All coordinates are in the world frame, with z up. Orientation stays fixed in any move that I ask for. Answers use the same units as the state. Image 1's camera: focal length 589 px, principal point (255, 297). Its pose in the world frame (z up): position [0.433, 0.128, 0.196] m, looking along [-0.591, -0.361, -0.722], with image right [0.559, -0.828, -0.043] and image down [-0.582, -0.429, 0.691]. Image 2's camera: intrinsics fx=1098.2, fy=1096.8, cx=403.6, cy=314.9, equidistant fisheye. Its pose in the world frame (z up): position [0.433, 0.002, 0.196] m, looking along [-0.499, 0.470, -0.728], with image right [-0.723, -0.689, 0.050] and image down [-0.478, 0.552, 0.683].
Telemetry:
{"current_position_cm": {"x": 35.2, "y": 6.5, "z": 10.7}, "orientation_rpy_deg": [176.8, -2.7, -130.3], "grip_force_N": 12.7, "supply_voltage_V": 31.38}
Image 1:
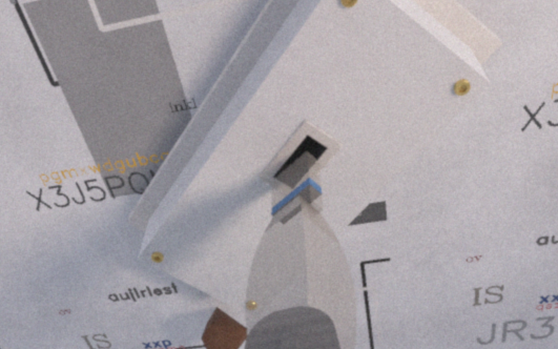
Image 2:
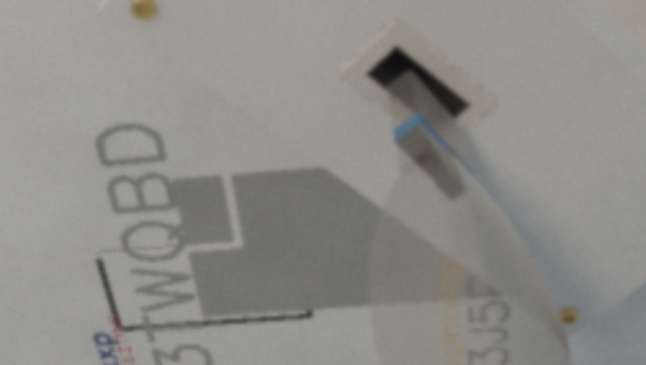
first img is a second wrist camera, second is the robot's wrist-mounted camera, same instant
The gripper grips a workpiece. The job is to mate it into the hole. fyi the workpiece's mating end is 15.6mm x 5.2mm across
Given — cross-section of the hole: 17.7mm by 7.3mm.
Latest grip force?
12.7 N
